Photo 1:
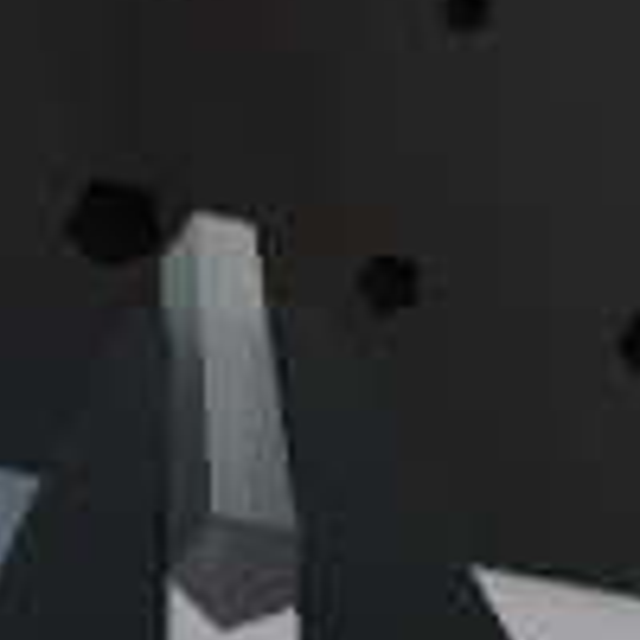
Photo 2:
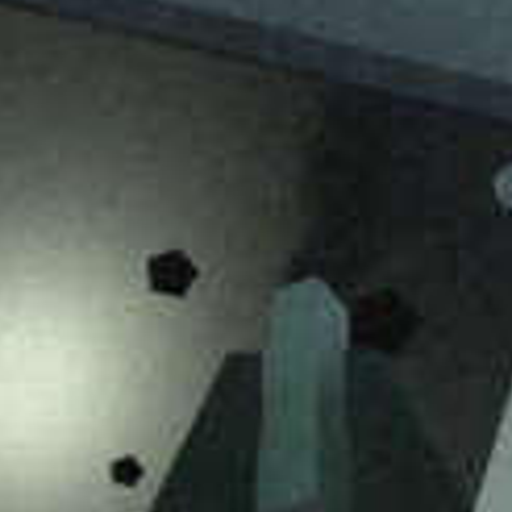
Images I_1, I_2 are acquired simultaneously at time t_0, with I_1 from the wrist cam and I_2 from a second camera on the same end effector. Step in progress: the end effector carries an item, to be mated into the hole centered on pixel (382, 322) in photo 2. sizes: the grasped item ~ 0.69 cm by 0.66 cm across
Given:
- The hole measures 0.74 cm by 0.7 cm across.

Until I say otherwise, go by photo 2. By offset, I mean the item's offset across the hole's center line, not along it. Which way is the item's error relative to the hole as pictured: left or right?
Left
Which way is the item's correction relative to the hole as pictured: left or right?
Right
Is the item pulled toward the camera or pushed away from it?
pulled
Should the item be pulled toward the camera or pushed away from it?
pushed
